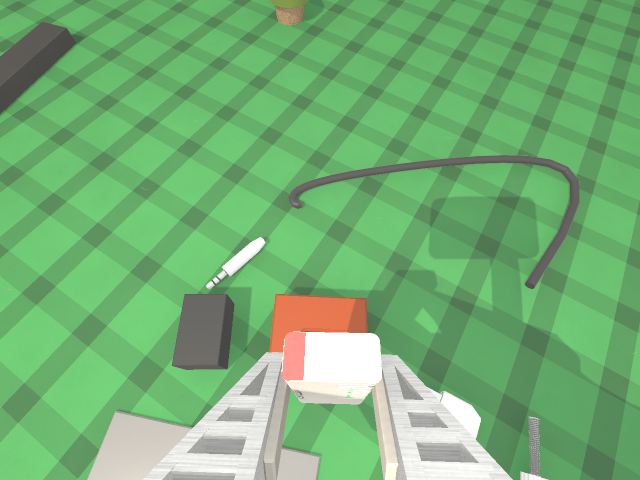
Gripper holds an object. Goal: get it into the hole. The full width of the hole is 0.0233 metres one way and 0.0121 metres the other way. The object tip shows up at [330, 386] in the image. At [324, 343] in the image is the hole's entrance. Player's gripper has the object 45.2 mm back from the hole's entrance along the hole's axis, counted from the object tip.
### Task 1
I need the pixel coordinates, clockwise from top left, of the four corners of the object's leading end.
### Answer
[299, 369], [361, 370], [363, 404], [298, 402]

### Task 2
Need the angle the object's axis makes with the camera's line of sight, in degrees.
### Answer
7°

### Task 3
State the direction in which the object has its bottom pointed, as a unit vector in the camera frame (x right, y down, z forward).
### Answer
[0.02, 0.52, 0.85]

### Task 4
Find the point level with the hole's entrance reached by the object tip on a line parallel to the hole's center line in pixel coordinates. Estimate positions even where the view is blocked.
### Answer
[325, 391]

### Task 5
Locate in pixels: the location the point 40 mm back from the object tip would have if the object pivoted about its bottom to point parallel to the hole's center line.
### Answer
[339, 378]

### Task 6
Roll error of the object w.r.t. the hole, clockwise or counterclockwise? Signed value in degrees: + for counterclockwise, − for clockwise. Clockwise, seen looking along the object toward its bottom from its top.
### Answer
1

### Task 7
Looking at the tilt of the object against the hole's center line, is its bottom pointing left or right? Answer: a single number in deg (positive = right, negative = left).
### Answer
3

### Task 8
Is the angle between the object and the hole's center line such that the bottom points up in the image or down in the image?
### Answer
Down

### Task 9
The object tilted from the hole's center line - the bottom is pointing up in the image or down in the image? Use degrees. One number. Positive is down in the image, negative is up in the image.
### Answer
5

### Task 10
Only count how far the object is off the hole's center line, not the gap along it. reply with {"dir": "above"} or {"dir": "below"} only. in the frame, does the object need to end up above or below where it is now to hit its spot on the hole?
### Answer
{"dir": "above"}

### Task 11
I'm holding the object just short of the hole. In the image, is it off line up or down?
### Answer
down
